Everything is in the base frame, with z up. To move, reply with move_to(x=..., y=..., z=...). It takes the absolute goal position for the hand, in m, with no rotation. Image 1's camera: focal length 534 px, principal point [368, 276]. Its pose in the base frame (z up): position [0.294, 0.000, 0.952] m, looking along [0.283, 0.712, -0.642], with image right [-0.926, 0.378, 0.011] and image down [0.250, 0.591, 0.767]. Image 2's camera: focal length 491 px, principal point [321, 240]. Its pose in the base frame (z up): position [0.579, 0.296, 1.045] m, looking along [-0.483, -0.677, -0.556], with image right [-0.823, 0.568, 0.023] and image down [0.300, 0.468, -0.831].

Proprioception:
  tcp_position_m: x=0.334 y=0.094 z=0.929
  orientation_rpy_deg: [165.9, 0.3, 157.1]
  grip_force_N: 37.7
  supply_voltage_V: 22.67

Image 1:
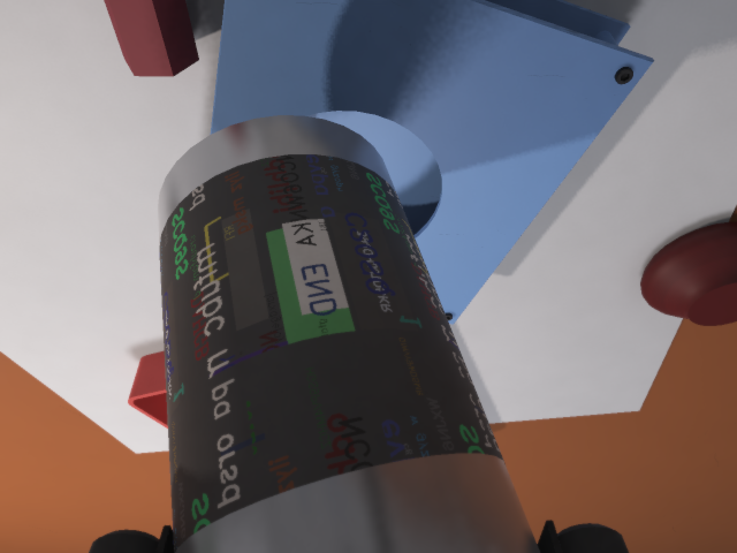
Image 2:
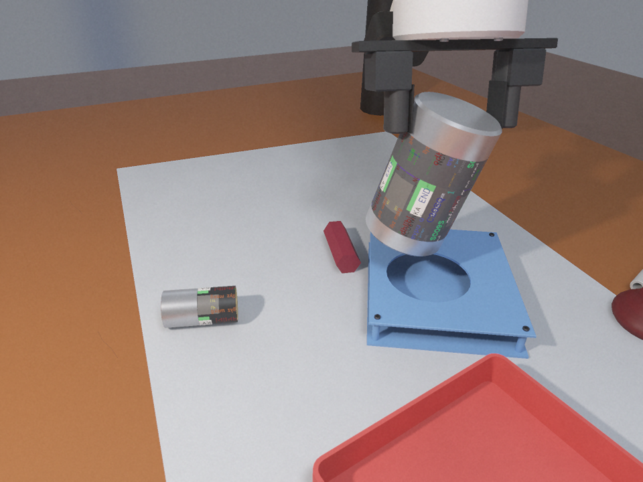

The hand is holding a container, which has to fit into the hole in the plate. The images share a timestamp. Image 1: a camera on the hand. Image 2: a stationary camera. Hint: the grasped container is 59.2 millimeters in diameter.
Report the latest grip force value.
37.7 N
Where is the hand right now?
x=0.334 y=0.094 z=0.929
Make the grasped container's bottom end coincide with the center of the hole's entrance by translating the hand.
move_to(x=0.327, y=0.119, z=0.902)
